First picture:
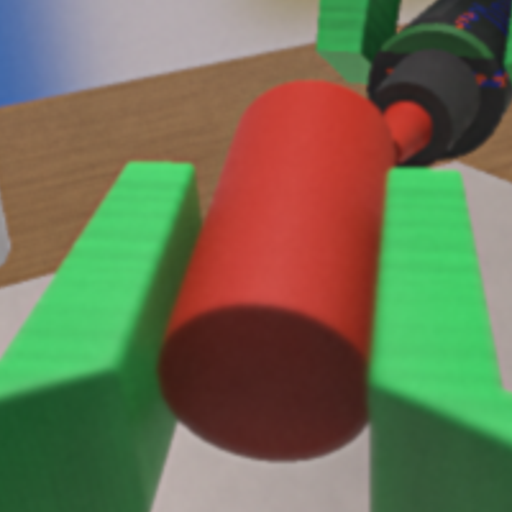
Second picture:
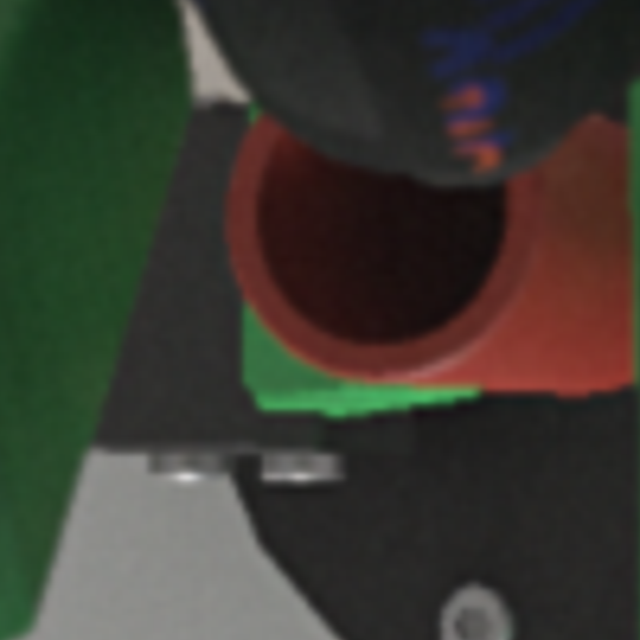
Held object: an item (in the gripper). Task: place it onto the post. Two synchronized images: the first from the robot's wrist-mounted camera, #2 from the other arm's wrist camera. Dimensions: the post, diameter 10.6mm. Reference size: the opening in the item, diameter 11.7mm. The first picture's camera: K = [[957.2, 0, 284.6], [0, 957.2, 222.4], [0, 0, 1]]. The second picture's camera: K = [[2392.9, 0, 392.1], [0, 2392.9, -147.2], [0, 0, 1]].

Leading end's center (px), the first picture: (314, 150)
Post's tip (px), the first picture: (385, 152)
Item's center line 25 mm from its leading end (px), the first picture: (275, 338)
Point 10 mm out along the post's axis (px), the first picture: (353, 190)
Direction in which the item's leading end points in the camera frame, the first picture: [0.13, -0.59, 0.80]
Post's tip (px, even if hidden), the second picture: (484, 127)
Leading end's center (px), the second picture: (379, 208)
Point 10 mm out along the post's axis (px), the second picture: (503, 198)
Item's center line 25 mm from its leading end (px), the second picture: (551, 248)
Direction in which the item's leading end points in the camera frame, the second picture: [-0.35, -0.22, -0.91]
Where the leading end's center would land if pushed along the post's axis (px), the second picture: (360, 165)
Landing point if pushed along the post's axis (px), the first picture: (336, 129)
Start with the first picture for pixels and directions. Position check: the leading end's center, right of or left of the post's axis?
Left
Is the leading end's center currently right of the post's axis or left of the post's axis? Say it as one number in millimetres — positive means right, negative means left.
-5
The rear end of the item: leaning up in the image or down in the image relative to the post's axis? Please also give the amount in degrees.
Down, 11°
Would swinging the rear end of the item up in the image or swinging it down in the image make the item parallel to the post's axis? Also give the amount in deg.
Up, 11°
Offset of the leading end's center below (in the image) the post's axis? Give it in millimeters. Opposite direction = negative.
-2
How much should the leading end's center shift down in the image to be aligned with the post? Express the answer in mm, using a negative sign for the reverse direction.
2
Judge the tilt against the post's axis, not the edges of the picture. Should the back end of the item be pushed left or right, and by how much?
Left, 13°
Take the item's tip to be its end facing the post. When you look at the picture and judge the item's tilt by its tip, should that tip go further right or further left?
The tip should go further right.
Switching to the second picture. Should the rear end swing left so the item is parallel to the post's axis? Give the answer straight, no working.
Yes
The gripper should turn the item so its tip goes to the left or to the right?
So the tip goes to the right.
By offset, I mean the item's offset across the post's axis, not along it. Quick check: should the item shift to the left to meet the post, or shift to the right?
It should shift to the right.
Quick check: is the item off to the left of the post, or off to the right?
It's off to the left.
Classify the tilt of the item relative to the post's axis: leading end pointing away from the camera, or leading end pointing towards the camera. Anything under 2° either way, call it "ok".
Towards
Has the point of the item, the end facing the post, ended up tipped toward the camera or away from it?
Toward the camera
